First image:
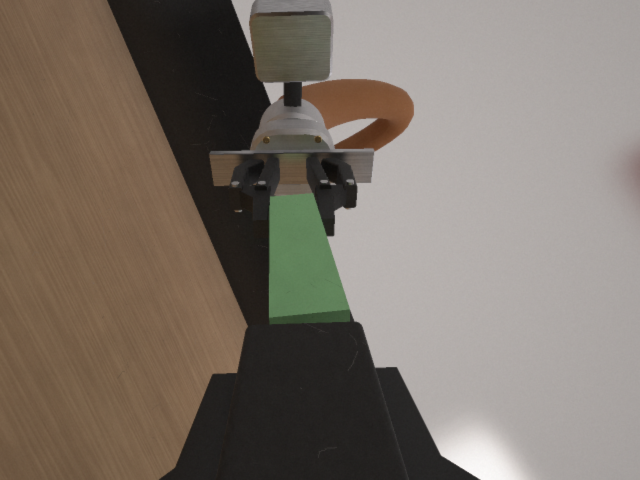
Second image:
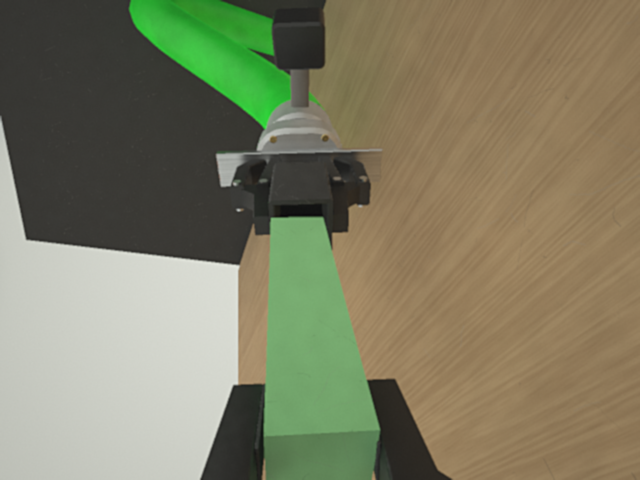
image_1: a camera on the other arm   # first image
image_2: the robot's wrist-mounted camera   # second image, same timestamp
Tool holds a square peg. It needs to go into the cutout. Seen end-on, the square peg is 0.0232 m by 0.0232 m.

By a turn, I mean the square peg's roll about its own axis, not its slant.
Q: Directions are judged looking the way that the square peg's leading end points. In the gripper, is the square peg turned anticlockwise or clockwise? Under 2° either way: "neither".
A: Clockwise
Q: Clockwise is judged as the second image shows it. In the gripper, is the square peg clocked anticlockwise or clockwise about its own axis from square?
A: Clockwise
